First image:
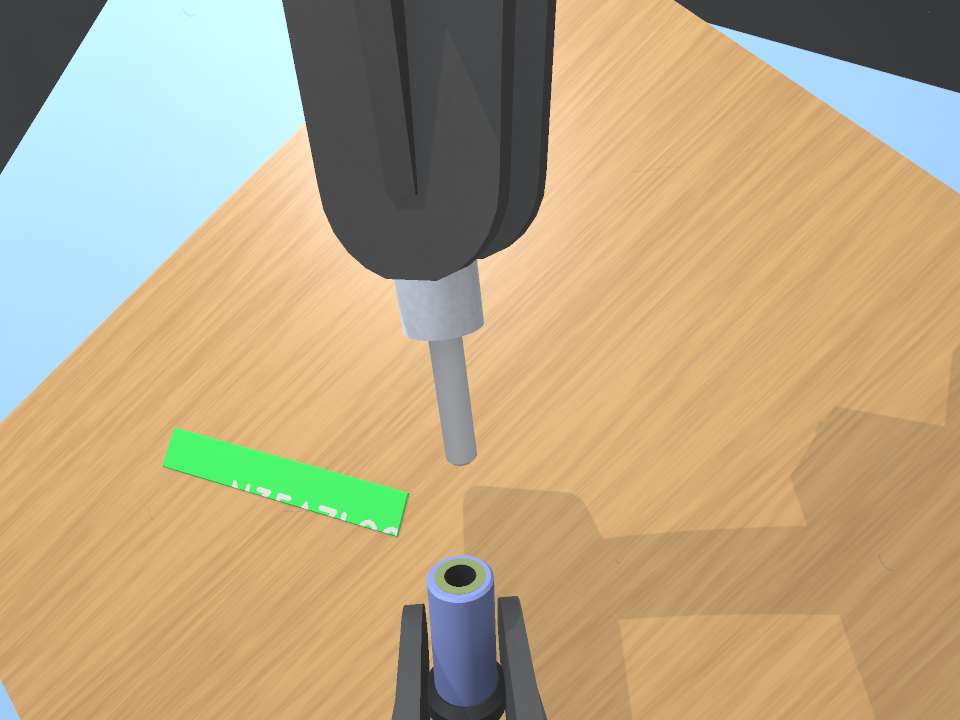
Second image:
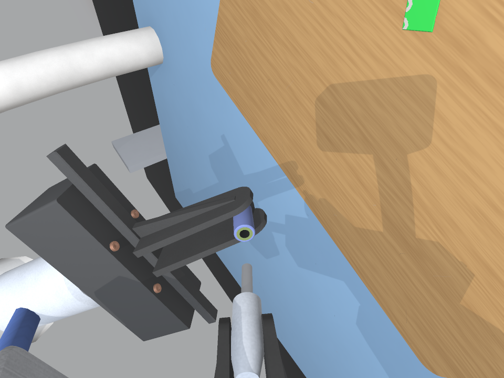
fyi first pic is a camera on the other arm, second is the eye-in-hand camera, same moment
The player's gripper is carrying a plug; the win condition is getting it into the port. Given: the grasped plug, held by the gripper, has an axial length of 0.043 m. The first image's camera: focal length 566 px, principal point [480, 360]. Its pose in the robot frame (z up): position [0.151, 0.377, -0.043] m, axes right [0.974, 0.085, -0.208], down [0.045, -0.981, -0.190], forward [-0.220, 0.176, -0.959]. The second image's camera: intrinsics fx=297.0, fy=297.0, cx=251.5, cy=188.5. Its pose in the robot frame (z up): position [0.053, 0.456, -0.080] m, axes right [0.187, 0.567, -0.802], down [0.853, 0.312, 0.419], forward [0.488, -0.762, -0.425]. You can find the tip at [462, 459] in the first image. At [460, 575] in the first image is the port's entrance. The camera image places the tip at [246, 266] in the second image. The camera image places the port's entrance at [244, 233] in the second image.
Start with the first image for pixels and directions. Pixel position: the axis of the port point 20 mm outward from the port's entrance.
[453, 448]
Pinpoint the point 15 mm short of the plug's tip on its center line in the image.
[446, 350]
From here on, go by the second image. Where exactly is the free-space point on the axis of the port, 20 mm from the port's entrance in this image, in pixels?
[247, 266]
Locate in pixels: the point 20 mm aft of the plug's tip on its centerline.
[247, 307]
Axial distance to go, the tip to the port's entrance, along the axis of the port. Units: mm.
18.8 mm
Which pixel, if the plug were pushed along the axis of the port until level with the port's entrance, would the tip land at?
[244, 236]
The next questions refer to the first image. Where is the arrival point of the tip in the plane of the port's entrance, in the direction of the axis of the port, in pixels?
[467, 579]
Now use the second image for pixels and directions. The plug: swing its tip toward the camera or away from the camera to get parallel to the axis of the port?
toward
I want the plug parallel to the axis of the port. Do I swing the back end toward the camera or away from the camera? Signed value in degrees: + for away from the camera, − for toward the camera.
+3
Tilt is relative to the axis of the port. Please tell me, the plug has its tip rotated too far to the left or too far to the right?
Too far to the right.
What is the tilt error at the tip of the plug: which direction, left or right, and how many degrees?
Right, 3°
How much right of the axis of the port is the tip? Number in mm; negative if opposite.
-0.3
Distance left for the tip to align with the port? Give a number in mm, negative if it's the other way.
-0.3
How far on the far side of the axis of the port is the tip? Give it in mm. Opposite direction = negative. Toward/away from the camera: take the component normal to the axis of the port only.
+1.3
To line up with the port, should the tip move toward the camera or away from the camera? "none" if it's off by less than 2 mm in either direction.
none
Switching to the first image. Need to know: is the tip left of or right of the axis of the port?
right
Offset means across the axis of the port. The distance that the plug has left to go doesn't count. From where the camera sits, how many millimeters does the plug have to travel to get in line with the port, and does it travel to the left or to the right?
1.0 mm, to the left
